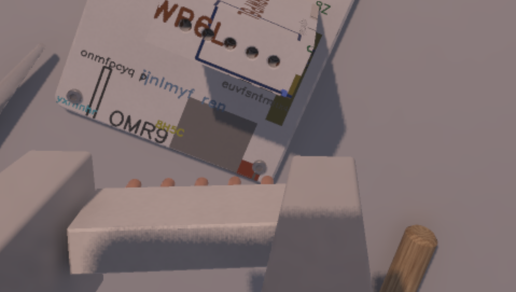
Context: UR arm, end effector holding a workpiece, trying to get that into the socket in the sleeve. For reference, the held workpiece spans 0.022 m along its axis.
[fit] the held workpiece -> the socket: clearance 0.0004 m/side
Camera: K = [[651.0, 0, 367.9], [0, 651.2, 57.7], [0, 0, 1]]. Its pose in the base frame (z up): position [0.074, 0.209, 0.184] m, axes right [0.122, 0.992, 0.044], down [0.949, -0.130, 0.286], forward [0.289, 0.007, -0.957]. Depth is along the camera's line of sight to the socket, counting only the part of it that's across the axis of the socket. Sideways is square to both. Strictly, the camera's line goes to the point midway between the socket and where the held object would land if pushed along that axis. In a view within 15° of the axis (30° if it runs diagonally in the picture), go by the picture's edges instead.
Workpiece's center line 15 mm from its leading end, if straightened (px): (179, 235)
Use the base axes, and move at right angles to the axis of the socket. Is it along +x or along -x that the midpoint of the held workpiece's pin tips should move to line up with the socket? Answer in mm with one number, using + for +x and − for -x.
-11
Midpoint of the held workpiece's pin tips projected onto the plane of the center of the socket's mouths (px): (241, 90)
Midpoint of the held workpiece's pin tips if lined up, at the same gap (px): (184, 120)
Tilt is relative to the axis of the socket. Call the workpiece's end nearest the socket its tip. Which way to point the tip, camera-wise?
Toward the camera.
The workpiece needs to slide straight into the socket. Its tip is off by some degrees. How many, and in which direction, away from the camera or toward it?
7 degrees, away from the camera.
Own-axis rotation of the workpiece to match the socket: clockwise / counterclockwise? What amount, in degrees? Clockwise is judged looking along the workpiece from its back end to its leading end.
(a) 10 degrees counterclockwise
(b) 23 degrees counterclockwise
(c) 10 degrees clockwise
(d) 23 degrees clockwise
d
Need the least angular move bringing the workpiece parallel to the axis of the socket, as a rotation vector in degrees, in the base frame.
[5, 5, 0]
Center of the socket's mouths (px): (229, 44)
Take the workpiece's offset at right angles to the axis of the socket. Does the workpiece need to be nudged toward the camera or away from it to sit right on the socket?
Toward it
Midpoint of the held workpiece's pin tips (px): (201, 183)
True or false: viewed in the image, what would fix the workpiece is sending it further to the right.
False
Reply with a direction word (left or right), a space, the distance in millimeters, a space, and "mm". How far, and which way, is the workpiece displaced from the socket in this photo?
right 7 mm
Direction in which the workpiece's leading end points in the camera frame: [-0.12, -0.19, 0.97]
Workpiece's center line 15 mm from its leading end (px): (187, 225)
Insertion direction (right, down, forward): [-0.04, -0.29, 0.96]
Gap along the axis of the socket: 44 mm
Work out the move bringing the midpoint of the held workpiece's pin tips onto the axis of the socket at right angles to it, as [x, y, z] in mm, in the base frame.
[-10.8, -0.5, 0.0]
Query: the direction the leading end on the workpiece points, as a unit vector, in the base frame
[0.09, -0.09, -0.99]
